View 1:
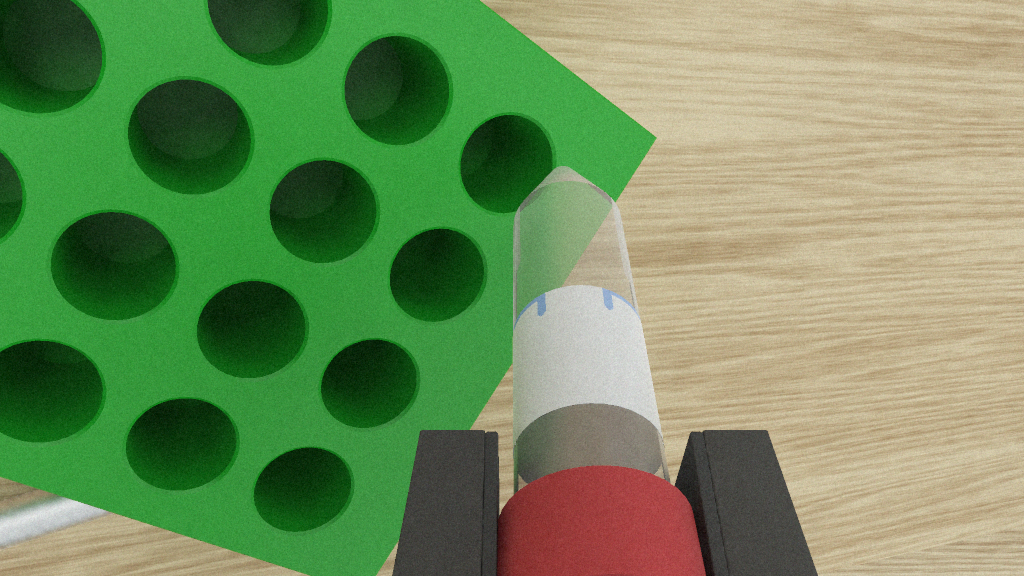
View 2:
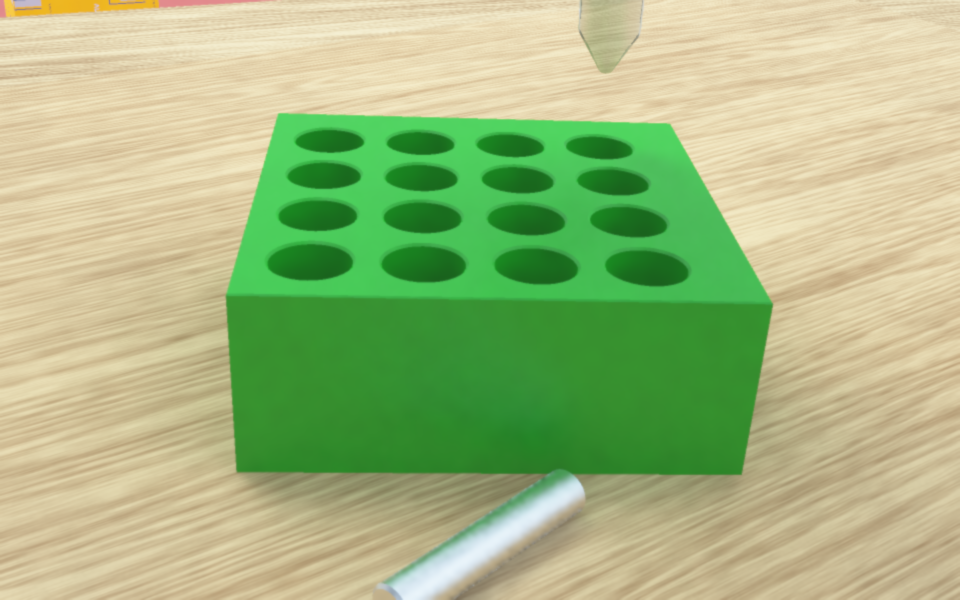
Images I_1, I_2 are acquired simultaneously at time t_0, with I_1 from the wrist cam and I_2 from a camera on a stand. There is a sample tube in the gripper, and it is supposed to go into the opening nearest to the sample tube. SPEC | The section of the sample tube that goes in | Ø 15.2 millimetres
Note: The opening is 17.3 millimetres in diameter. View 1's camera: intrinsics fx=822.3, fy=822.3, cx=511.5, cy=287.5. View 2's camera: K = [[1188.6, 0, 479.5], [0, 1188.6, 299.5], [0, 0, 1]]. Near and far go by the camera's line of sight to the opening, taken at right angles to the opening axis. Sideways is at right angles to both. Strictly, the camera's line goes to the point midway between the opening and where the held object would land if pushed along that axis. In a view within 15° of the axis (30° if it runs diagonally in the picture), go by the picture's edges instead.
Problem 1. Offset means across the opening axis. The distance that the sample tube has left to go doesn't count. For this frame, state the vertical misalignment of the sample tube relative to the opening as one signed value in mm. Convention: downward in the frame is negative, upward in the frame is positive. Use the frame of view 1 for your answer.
+2.1 mm

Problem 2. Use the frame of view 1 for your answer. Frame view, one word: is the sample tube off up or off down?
up

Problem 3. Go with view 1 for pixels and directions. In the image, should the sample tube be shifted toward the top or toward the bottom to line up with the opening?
Toward the bottom

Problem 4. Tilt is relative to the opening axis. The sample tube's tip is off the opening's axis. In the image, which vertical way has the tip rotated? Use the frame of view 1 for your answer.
Up

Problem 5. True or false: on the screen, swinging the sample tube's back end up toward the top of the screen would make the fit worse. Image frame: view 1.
False

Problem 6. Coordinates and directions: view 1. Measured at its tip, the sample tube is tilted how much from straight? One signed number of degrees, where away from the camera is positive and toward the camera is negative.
+10°

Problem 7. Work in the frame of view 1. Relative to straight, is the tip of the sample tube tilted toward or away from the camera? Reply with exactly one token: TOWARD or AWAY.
AWAY
